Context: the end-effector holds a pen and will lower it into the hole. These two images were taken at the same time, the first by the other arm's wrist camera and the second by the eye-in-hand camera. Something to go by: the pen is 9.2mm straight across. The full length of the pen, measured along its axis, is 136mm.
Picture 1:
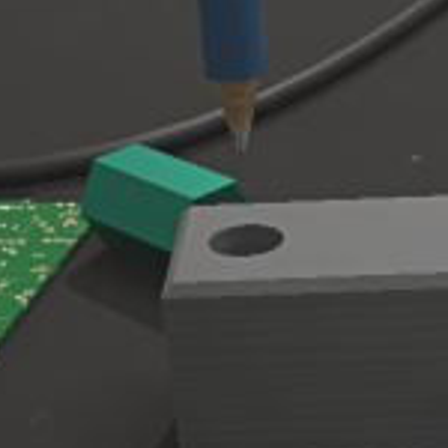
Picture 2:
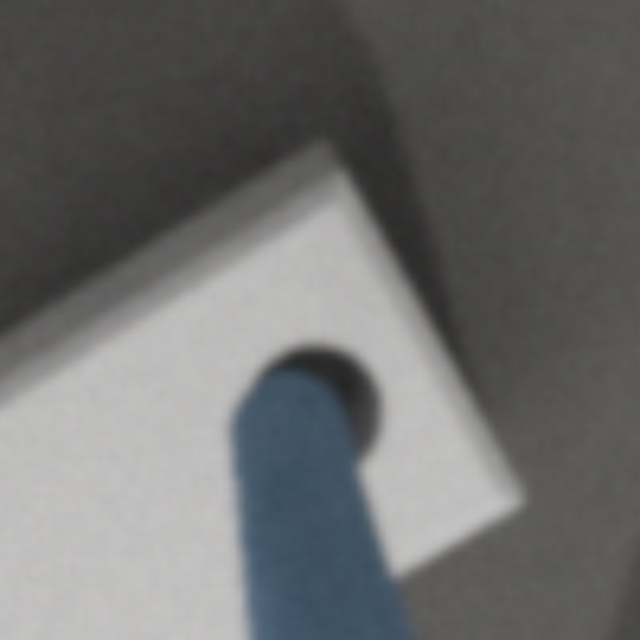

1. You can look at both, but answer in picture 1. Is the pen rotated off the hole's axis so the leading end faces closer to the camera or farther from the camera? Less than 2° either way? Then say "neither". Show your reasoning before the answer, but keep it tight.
If it were straight, the pen would be seen about 69° from end-on
It's seen about 69° from end-on
Its back end leans 69 - 69 = 0°
Final answer: neither

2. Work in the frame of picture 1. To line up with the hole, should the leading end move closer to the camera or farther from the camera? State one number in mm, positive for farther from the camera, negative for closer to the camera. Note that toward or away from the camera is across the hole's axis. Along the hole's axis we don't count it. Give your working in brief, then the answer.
Leading end at [242, 149], hole at [246, 240]
Gap along the axis ≈ 17.4 mm
Pushed straight in, it lands at [250, 253]
Its miss has a component of 13.2 px closer to the camera
Scale that way ≈ 2.58 px/mm
Offset = 13.2 / 2.58 = 5.1 mm
Final answer: 5.1
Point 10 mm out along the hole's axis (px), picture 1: [241, 182]
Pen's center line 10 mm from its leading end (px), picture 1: [236, 85]
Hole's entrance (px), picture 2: [314, 414]
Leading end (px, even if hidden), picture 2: [281, 406]
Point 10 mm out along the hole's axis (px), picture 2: [319, 435]
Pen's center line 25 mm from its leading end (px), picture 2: [293, 463]
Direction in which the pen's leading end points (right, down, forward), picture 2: [0.02, -0.37, 0.93]
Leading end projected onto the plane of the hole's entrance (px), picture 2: [274, 371]
